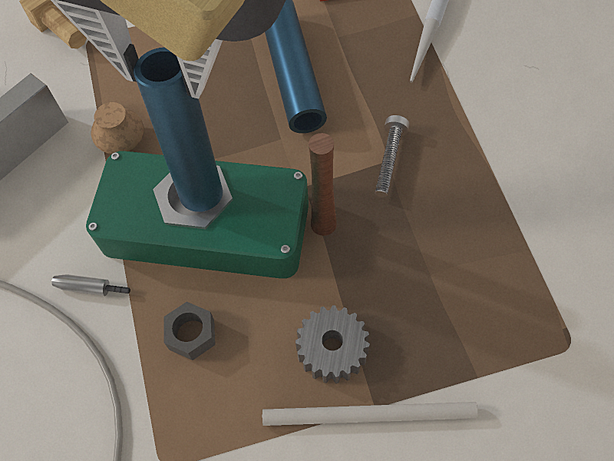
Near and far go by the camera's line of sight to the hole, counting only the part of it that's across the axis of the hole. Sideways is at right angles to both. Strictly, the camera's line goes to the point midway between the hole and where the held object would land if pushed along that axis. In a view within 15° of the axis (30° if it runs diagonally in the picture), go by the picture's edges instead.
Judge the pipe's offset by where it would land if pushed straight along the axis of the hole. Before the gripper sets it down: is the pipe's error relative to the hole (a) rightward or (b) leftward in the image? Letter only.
a
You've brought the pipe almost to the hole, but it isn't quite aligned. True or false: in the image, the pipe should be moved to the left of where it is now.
True
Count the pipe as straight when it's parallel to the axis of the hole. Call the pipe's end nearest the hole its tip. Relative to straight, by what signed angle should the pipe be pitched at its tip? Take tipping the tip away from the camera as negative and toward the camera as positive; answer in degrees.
-4°
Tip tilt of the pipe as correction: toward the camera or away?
As correction, the tip should be tilted 4° away from the camera.
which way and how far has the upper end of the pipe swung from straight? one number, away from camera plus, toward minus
+4°
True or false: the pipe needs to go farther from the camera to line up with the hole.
True
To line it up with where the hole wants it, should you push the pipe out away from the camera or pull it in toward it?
Push out
